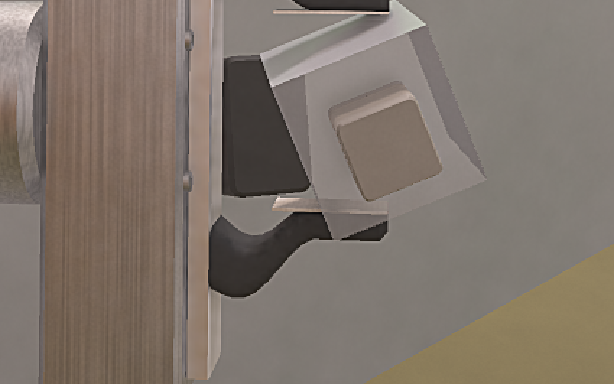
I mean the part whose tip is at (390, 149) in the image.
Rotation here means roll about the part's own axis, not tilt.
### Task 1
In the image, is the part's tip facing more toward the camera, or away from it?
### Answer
toward

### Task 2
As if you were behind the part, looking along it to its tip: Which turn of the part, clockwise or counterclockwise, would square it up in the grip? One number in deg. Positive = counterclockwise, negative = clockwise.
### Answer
22.7

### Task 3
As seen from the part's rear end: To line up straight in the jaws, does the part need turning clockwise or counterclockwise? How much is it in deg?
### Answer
22.7° counterclockwise
